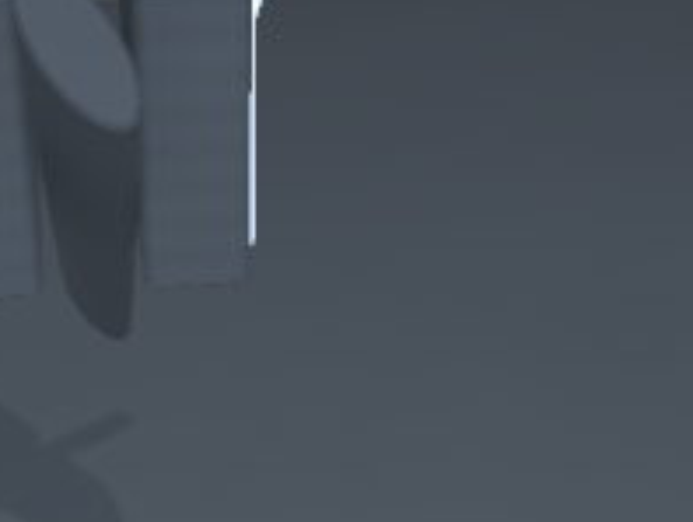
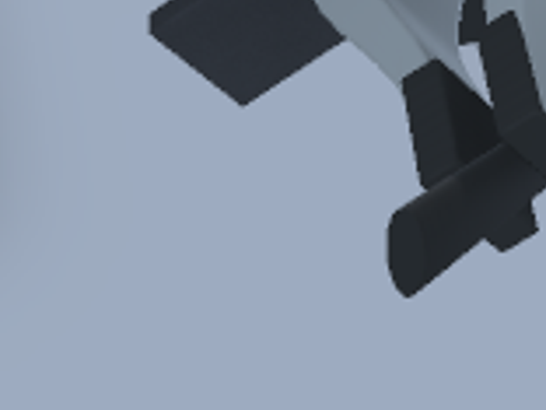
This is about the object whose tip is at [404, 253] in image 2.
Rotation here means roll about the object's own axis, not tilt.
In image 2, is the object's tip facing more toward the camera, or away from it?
toward
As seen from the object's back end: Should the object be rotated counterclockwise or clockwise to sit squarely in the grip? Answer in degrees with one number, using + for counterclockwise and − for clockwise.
-29
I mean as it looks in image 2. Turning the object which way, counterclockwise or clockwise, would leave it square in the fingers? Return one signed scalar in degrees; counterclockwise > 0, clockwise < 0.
29
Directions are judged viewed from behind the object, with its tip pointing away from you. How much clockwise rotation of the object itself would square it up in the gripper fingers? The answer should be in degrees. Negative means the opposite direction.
29
